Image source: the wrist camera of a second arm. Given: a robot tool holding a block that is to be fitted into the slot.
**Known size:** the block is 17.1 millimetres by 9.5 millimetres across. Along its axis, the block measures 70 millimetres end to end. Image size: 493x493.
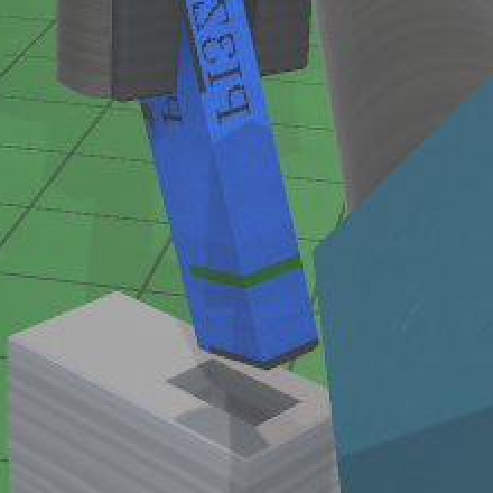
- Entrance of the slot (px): [232, 391]
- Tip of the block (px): [259, 352]
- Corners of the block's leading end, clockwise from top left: [208, 353], [252, 334], [312, 351], [267, 370]
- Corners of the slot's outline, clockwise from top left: [164, 381], [211, 358], [302, 401], [255, 426]
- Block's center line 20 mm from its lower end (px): [228, 217]
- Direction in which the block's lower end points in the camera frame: [0.23, 0.95, 0.19]
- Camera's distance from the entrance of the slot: 25.0 cm
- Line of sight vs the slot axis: 61°
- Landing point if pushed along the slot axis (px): [256, 406]
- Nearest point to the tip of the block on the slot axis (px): [235, 337]
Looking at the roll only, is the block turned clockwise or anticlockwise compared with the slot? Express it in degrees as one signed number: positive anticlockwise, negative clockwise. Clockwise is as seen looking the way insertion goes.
-14
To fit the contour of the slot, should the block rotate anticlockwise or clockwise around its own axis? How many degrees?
14° anticlockwise
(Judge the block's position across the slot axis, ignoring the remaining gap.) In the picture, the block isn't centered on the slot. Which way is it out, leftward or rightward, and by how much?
Rightward, 3.5 mm
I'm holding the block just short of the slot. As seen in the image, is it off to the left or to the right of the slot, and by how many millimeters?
To the right, 3.5 mm
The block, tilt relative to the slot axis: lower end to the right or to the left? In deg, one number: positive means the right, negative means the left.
15
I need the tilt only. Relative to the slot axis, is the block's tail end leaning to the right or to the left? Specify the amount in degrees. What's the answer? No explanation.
15° left
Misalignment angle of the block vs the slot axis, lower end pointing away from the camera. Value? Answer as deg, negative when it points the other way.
-9
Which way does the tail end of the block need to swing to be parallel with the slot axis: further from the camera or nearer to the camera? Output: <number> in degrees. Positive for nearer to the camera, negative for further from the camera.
9
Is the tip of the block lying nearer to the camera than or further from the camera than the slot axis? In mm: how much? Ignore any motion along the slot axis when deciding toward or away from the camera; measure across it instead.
3.9 mm nearer
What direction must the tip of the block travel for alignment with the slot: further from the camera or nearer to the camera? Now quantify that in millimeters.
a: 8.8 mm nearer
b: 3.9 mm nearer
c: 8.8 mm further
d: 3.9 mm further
d
